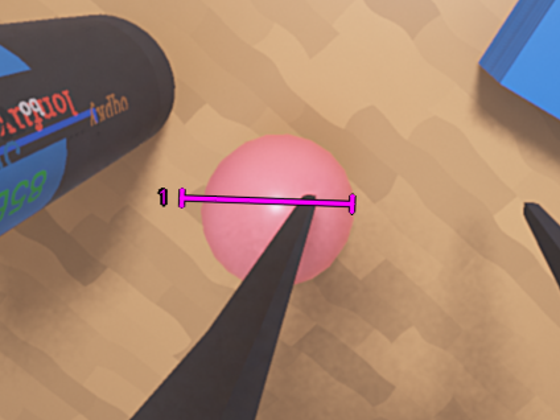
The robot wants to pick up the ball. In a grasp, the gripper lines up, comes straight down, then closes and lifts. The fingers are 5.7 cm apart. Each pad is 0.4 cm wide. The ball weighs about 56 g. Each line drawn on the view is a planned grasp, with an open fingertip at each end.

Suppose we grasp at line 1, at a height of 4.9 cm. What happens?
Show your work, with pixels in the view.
Open fingertips: (181, 197) and (352, 204)
Way in: clear.
The fingers overlap it by 0.5 cm from their tips.
They meet a corner or a slope.
That's too steep for friction to hold.
Answer: It slips out of the fingers as they lift.
